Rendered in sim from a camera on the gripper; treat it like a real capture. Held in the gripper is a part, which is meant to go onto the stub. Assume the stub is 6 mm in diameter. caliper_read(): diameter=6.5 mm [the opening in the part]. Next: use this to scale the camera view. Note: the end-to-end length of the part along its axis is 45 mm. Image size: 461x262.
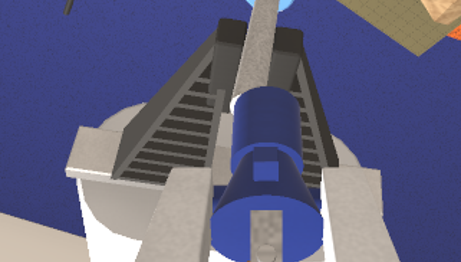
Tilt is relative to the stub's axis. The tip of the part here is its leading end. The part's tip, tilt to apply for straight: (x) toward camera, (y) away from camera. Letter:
y
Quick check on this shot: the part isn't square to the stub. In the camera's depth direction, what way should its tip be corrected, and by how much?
Away from the camera, 10°
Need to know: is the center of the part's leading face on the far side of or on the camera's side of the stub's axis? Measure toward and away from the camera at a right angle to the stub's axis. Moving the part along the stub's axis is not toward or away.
camera's side
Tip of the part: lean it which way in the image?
Right
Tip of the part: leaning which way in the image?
Left
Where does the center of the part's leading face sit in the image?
(266, 108)
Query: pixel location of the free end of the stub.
(246, 107)
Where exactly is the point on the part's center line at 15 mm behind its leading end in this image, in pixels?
(266, 184)
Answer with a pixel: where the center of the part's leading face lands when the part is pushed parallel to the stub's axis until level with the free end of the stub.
(267, 104)
